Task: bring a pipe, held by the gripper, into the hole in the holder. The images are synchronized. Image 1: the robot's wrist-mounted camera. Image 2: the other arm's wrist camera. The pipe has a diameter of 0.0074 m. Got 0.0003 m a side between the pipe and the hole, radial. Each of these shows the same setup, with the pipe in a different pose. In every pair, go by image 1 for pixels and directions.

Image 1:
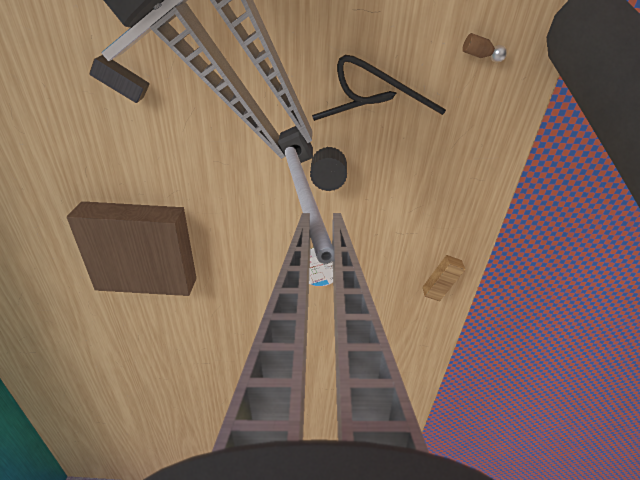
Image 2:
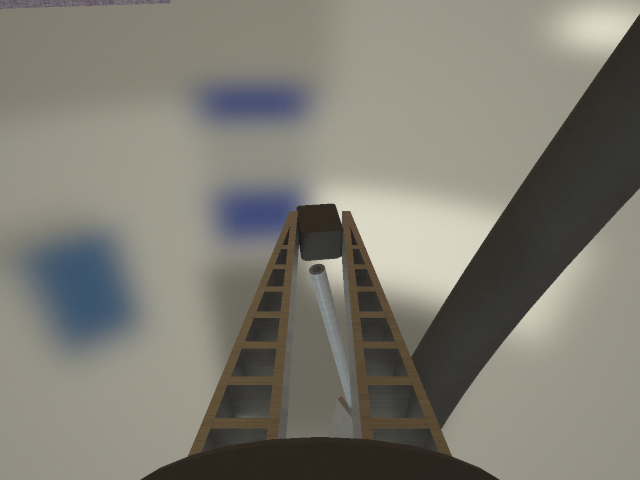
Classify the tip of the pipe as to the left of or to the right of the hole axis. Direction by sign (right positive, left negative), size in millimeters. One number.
-3.3
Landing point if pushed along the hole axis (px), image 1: (291, 146)

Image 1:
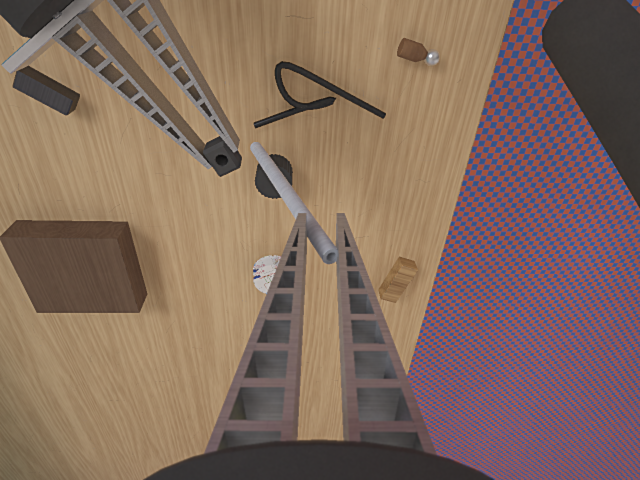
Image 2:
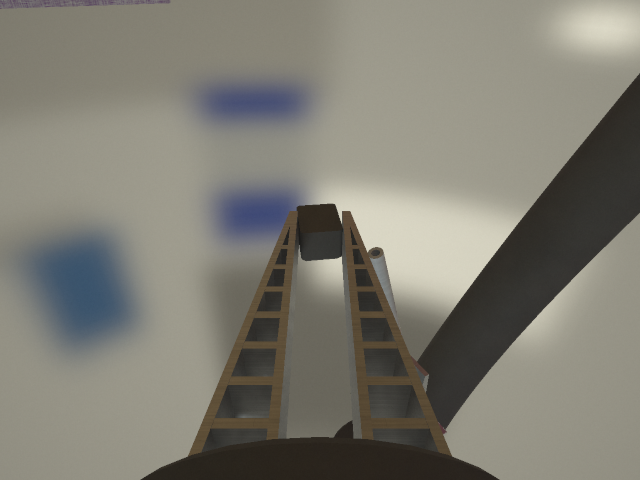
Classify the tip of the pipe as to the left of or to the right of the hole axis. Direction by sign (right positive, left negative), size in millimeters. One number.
19.4
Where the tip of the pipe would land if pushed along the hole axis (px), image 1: (256, 144)

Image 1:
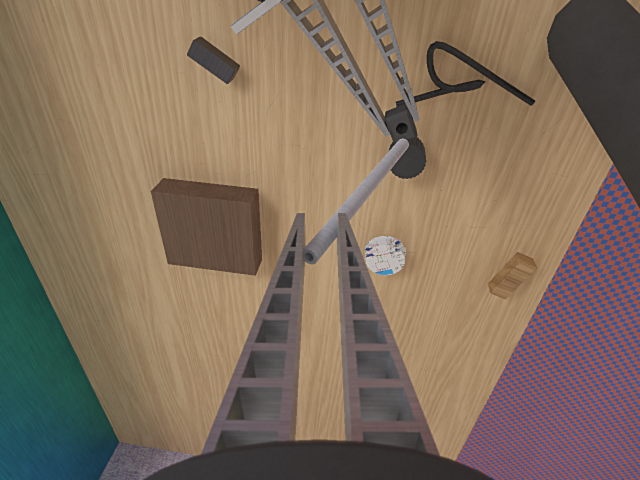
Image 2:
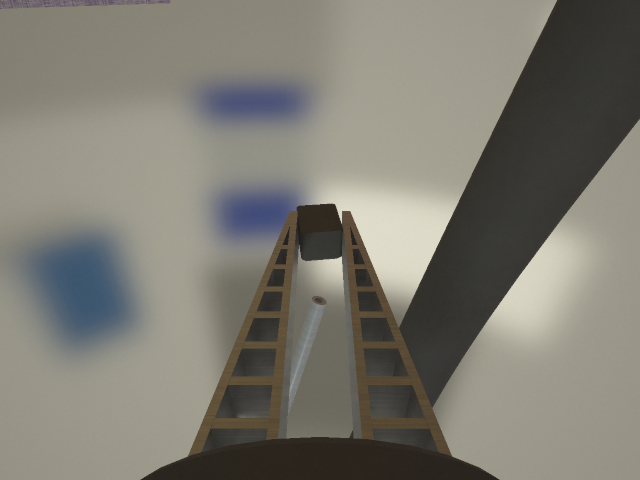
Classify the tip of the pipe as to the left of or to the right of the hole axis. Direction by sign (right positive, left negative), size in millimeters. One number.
-0.6
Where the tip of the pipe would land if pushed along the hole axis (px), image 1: (400, 126)

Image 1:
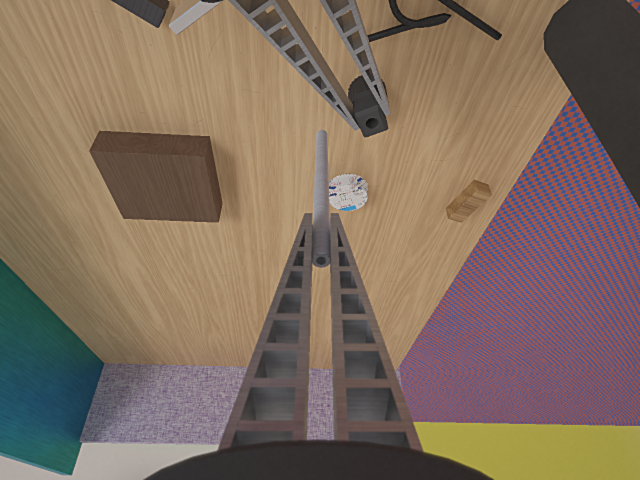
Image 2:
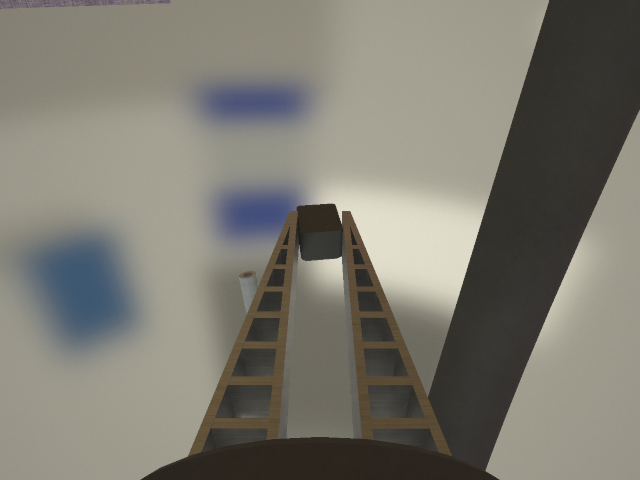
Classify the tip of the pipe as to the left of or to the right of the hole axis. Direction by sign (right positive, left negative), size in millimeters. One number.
-32.9
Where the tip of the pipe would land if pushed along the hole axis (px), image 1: (321, 130)

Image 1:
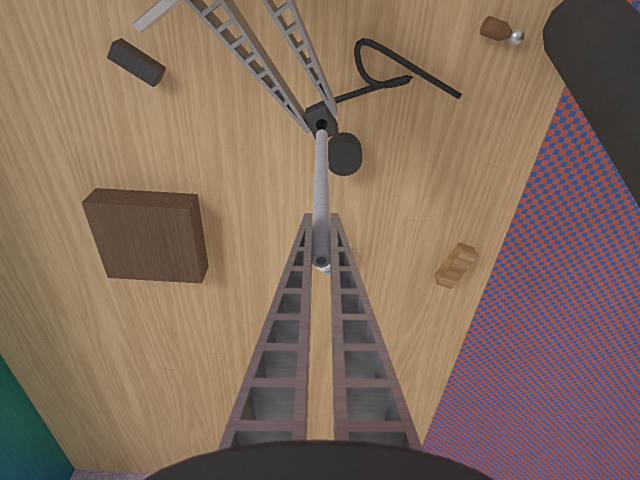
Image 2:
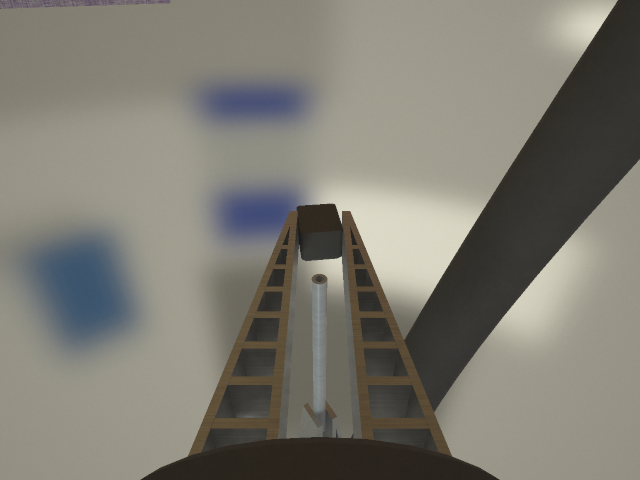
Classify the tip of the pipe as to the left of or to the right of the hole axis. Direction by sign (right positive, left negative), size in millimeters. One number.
0.0
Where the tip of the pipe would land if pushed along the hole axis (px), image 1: (321, 125)
